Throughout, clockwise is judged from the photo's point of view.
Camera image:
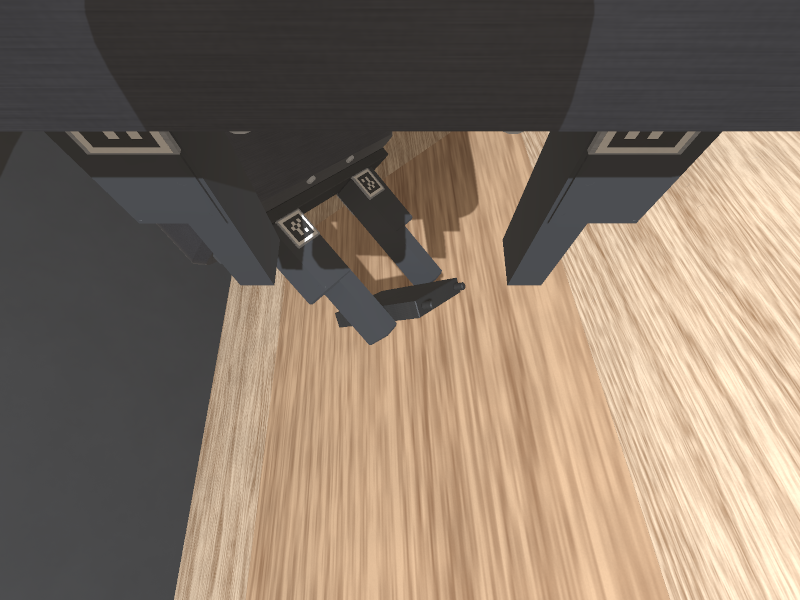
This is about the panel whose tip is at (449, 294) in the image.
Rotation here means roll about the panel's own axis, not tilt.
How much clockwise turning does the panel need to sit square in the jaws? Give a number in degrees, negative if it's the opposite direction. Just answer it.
-15
